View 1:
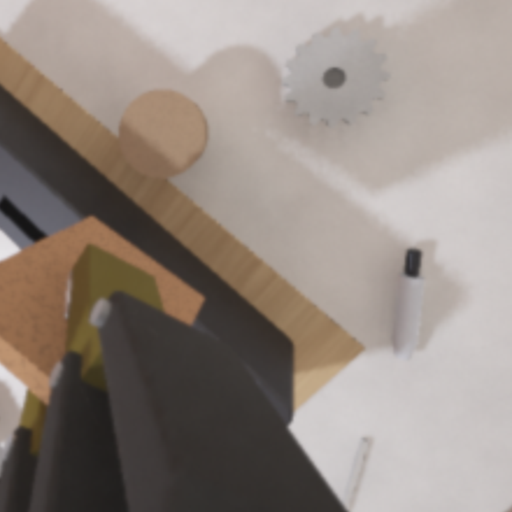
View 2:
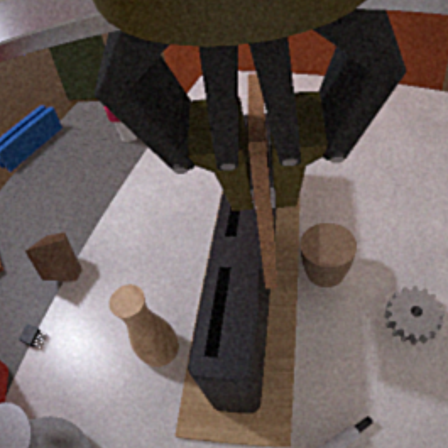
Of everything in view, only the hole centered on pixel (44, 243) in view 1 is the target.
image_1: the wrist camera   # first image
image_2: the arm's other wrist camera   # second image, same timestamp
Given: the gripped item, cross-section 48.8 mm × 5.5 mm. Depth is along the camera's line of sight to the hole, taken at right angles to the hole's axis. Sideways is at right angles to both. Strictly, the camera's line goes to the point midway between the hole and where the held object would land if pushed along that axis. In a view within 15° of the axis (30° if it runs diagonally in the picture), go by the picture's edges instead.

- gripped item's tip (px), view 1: [142, 261]
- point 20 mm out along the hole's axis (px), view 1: [18, 255]
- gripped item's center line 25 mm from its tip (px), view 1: [121, 282]
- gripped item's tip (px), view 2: [269, 248]
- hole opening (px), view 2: [236, 203]
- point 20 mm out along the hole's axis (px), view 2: [231, 178]
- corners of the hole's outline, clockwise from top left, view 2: [236, 175], [246, 175], [236, 236], [224, 236]
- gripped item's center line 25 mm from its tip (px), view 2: [266, 216]
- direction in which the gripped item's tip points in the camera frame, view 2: [0.07, 0.63, 0.77]
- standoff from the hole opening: 0 mm
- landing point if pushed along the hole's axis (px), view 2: [269, 248]
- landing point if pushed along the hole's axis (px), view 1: [143, 261]
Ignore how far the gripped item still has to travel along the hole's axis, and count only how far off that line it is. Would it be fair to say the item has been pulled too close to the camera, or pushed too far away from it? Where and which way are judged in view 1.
pulled
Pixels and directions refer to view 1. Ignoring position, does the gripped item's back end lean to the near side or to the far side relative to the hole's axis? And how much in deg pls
0°
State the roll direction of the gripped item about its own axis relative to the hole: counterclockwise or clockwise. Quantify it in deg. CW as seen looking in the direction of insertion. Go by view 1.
6° counterclockwise
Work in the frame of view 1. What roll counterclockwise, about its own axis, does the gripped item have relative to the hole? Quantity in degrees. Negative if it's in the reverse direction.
6
